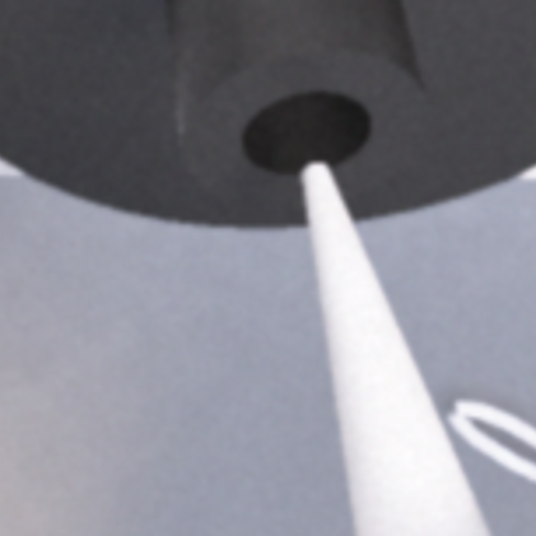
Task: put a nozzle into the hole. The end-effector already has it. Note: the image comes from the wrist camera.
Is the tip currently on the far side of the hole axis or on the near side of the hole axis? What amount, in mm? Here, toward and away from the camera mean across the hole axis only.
2 mm to the near side
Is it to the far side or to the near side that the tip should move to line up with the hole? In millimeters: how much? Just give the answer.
2 mm to the far side
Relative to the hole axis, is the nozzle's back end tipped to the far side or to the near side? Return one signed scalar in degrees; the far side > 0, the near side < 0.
-2
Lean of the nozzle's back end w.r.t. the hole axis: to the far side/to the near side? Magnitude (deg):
2° to the near side
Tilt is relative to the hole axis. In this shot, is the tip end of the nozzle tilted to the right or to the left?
It's tilted to the left.
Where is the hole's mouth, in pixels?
[307, 134]
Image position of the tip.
[314, 172]
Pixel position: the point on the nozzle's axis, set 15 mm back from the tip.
[359, 327]
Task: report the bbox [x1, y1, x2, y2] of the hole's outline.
[241, 91, 371, 175]
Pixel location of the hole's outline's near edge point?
[300, 93]
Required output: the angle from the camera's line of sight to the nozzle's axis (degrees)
52
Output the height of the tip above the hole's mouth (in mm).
6
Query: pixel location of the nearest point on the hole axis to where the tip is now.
[317, 189]
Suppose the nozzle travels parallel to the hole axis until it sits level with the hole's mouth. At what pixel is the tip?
[305, 117]
